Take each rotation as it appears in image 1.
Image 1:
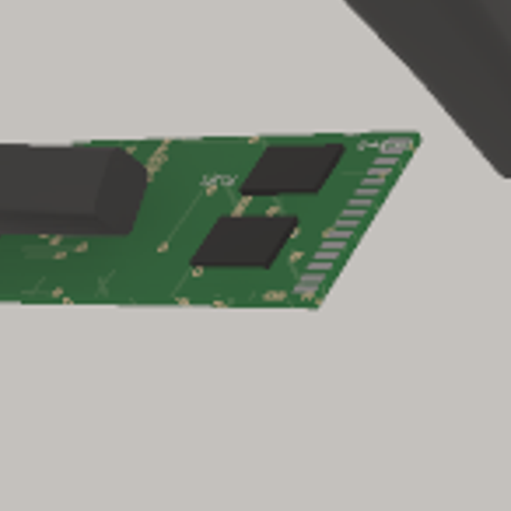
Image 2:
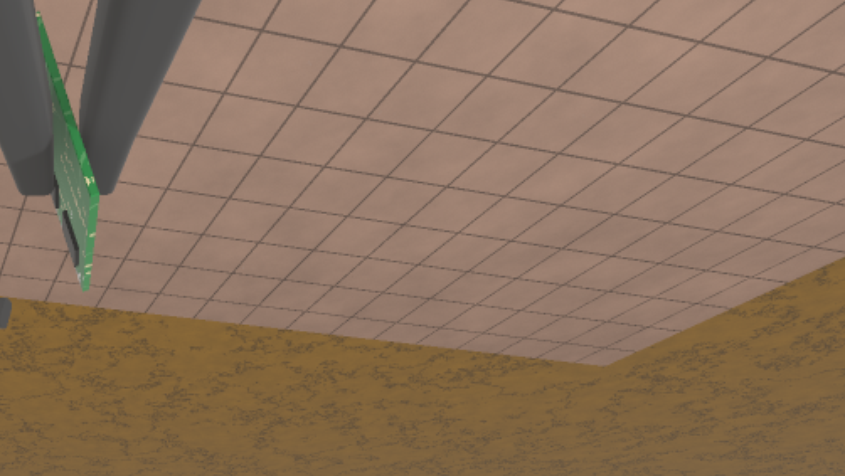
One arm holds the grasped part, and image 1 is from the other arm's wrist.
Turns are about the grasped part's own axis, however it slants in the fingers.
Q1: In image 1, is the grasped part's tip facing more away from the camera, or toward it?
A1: toward

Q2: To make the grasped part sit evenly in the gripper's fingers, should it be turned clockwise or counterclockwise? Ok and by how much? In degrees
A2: counterclockwise, 18 deg
